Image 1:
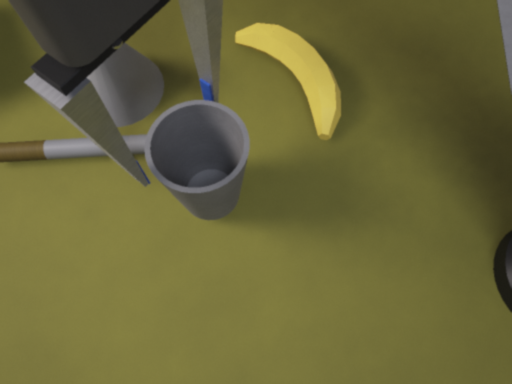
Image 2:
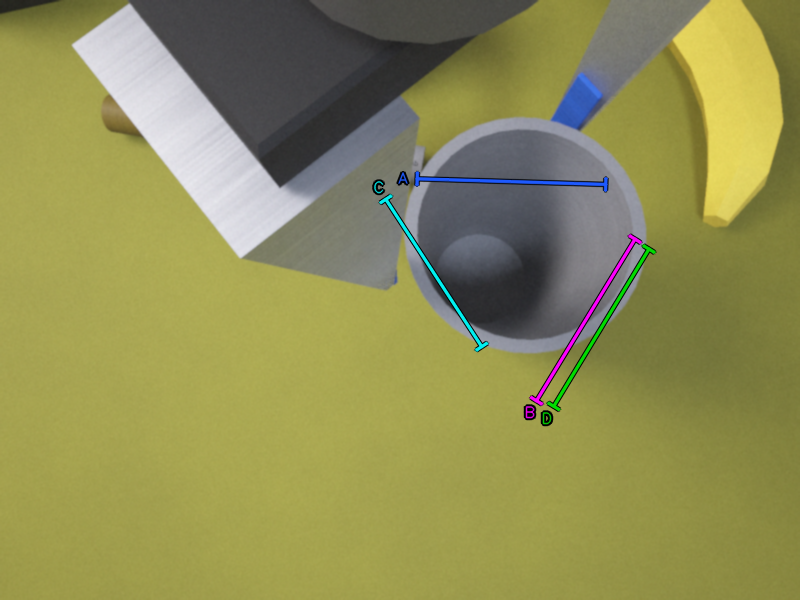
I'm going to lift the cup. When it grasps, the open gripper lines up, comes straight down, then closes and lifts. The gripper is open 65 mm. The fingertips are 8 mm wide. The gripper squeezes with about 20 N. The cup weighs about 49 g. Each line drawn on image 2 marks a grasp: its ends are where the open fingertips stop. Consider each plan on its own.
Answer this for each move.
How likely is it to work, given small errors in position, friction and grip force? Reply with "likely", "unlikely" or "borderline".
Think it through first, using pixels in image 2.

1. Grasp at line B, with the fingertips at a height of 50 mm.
Open fingertips: (536, 400) and (635, 239)
Way in: clear.
The fingers overlap it by 34 mm from their tips.
They only catch its edge, so the first finger pushes it aside.
Answer: unlikely

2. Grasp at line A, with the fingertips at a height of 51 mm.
Open fingertips: (417, 178) and (605, 184)
Way in: clear.
The fingers overlap it by 32 mm from their tips.
They meet a corner or a slope.
That's too steep for friction to hold.
Answer: unlikely
